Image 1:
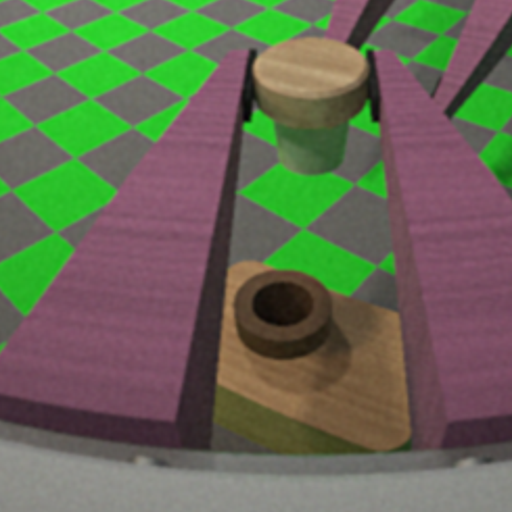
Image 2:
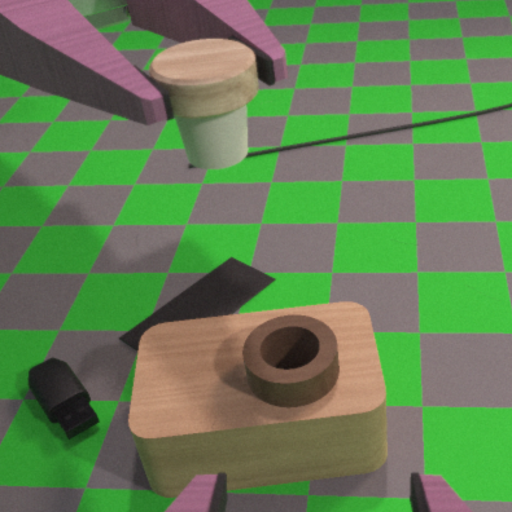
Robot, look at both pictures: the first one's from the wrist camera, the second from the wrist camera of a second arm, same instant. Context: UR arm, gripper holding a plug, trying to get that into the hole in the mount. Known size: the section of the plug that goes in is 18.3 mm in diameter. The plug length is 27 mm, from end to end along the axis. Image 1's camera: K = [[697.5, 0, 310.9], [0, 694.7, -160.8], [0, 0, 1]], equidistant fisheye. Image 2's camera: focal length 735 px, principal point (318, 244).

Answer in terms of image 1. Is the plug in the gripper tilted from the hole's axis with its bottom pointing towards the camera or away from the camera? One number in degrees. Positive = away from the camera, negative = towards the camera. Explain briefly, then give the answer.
Bottom at (311, 155)
20 mm back along its center line: (311, 87)
If it were straight, that would be at (311, 88)
The difference has a component of 0.5 px away from the camera
At about 2.41 px/mm, that's 0.5 / 2.41 = 0.2 mm
Its rear end leans asin(0.2 / 20) = 1° that way, so its bottom points towards the camera
Final answer: -1
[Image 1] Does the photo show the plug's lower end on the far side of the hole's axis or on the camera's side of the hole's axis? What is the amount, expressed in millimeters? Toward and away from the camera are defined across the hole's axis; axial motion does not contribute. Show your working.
Image 1: bottom at (311, 155), hole at (282, 303)
Image 2: bottom at (218, 153), hole at (289, 347)
Let g be the gap along the axis, d the offset away from image 1's camera, and s the offset to the right in image 1
s ≈ 8.5 mm
In image 1 it looks 36.3 mm out along the axis: 0.62 g + 0.78 d - 0.02 s = 36.3
In image 2 it looks 52.8 mm out along the axis: 0.71 g - 0.62 d - 0.33 s = 52.8
Solving: g = 70.3 mm, d = -9.1 mm
Final answer: Camera's side, 9.1 mm
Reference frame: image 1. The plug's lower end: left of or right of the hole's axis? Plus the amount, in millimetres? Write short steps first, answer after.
Bottom at (311, 155), hole at (282, 303)
Gap along the axis ≈ 70.4 mm
Pushed straight in, it lands at (311, 325)
Its miss has a component of 28.3 px right
Scale that way ≈ 3.33 px/mm
Offset = 28.3 / 3.33 = 8.5 mm
Final answer: Right, 8.5 mm
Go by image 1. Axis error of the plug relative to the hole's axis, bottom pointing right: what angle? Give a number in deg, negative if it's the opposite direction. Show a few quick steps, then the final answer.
Bottom at (311, 155)
20 mm back along its center line: (311, 87)
If it were straight, that would be at (311, 88)
The difference has a component of 0.1 px left
At about 4.43 px/mm, that's 0.1 / 4.43 = 0.0 mm
Its rear end leans asin(0.0 / 20) = 0° that way
Final answer: 0
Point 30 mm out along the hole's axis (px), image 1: (280, 240)
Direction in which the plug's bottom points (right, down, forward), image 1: [0.00, 0.97, 0.22]
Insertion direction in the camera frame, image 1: [0.00, 0.97, 0.23]
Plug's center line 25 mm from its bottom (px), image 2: (202, 64)
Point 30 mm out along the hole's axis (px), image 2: (280, 275)
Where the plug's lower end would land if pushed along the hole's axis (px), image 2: (252, 343)
